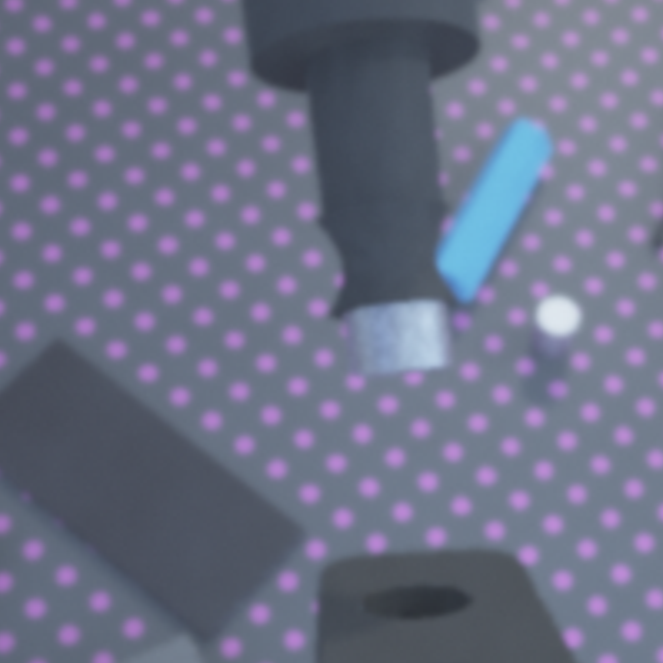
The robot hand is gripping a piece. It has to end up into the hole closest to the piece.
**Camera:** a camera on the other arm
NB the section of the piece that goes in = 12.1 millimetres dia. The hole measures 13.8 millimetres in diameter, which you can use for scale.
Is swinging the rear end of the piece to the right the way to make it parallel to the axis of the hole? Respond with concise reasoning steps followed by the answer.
Tip at (402, 372)
30 mm back along its center line: (371, 108)
If it were straight, that would be at (390, 98)
The difference has a component of 20.0 px to the left
At about 8.9 px/mm, that's 20.0 / 8.9 = 2.2 mm
Its rear end leans asin(2.2 / 30) = 4° that way, so its tip points to the right
Final answer: yes
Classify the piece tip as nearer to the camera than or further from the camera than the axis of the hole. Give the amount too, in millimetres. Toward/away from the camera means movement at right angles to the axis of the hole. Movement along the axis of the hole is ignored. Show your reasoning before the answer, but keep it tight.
Tip at (402, 372), hole at (416, 600)
Gap along the axis ≈ 28.3 mm
Pushed straight in, it lands at (411, 599)
Its miss has a component of 0.9 px further from the camera
Scale that way ≈ 2.5 px/mm
Offset = 0.9 / 2.5 = 0.4 mm
Final answer: further, 0.4 mm
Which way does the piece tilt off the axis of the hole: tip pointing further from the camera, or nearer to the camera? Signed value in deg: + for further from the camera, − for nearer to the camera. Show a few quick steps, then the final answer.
If it were straight, the piece would be seen about 83° from end-on
It's seen about 93° from end-on
Its rear end leans 93 - 83 = 10° further from the camera, so its tip points nearer to the camera
Final answer: -10
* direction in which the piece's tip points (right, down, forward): [0.11, 0.98, 0.14]
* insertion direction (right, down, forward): [0.02, 0.95, 0.31]
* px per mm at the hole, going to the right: 8.0
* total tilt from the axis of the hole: 11°
